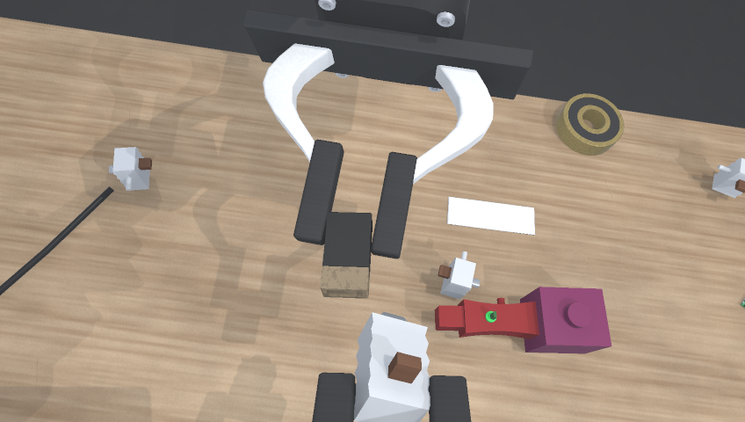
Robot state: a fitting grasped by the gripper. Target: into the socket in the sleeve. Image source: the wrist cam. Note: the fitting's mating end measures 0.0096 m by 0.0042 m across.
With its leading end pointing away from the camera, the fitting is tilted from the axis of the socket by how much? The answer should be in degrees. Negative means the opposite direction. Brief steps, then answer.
If it were straight, the fitting would be seen about 72° from end-on
It's seen about 50° from end-on
Its rear end leans 72 - 50 = 22° nearer to the camera, so its leading end points further from the camera
Answer: 22
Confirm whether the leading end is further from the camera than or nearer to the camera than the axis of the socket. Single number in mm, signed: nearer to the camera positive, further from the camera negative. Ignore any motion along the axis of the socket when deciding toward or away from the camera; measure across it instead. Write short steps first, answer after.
Leading end at x=392, y=317, socket at x=344, y=293
Gap along the axis ≈ 6.2 mm
Pushed straight in, it lands at x=392, y=295
Its miss has a component of 0.9 px nearer to the camera
Scale that way ≈ 1.3 px/mm
Offset = 0.9 / 1.3 = 0.7 mm
Answer: 0.7
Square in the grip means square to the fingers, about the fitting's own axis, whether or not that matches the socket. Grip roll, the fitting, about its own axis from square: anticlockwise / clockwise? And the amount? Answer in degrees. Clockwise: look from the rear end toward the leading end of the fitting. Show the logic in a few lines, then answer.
Across its leading end, its midline runs from x=382, y=314 to x=402, y=319
Square in the fingers, that would run from x=381, y=317 to x=402, y=317
So it's rolled about 20° clockwise
Answer: 20° clockwise
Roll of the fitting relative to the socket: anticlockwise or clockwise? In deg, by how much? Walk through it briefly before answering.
Across its leading end, its midline runs from x=382, y=314 to x=402, y=319
Matched to the socket, that would run from x=381, y=317 to x=402, y=317
So it's rolled about 20° clockwise
Answer: 20° clockwise
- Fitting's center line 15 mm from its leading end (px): x=391, y=364
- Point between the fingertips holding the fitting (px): x=391, y=383
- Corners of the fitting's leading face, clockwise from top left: x=383, y=311, x=403, y=317, x=400, y=322, x=380, y=317
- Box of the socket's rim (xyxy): [326, 290, 362, 297]
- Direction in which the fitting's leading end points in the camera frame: [0.04, -0.61, 0.79]
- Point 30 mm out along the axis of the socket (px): x=335, y=408
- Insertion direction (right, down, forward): [0.05, -0.86, 0.50]
